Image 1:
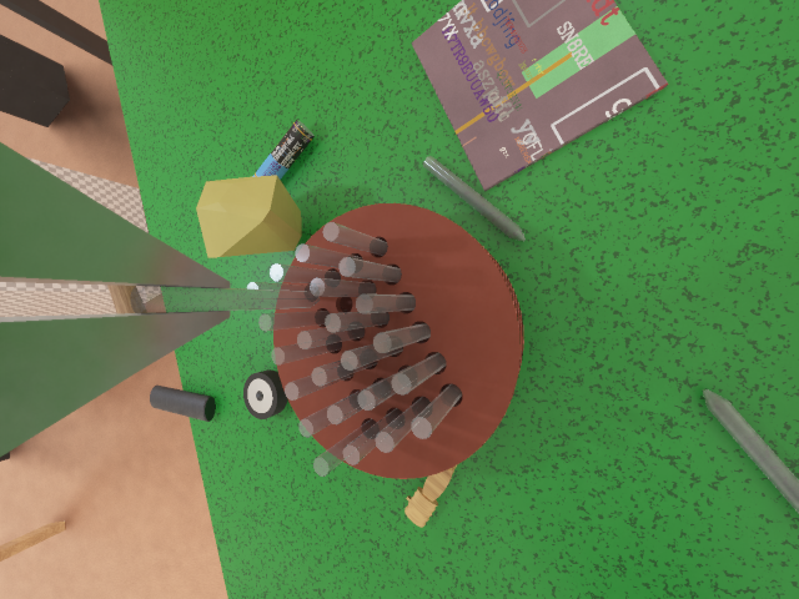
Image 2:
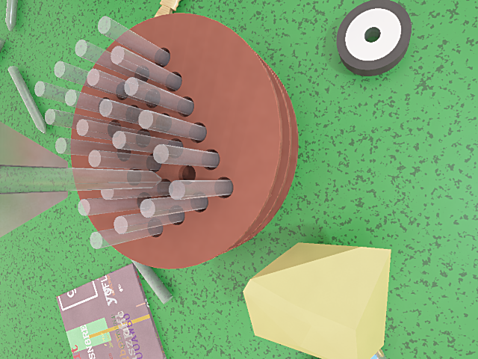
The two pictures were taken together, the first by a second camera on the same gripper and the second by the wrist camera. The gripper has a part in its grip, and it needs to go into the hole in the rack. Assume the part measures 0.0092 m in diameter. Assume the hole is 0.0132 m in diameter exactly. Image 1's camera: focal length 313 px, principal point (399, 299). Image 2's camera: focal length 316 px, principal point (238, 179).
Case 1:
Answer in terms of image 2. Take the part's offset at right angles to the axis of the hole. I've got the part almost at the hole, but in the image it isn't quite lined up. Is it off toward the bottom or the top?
bottom
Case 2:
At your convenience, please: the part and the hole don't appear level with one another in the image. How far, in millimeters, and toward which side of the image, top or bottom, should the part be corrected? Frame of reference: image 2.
Toward the top, 3.1 mm
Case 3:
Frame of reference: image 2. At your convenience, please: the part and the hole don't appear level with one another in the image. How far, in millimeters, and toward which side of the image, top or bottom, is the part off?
Toward the bottom, 3.1 mm
